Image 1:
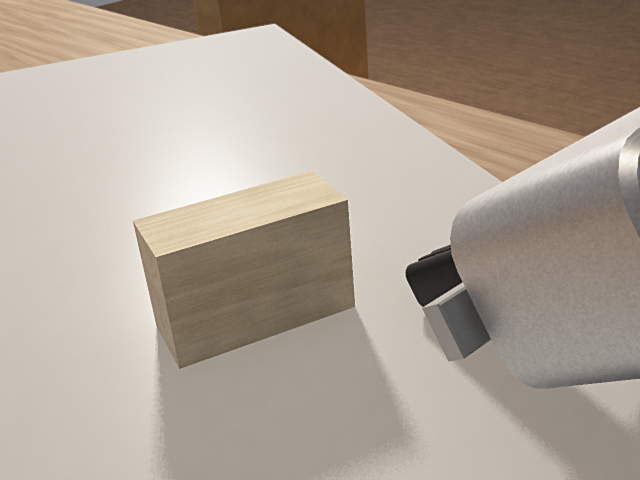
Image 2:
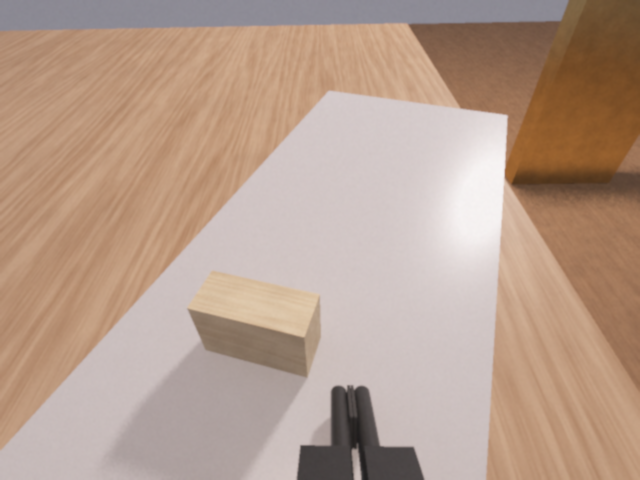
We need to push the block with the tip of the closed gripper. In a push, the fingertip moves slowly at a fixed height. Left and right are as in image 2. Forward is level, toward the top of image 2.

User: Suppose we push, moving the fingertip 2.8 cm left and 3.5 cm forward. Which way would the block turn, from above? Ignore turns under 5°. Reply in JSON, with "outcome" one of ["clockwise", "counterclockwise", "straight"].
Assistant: {"outcome": "counterclockwise"}

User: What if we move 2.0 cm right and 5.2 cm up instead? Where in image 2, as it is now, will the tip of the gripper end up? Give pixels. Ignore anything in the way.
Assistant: (409, 340)

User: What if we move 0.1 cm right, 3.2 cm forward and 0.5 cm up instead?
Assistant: (348, 335)

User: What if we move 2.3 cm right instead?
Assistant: (399, 399)
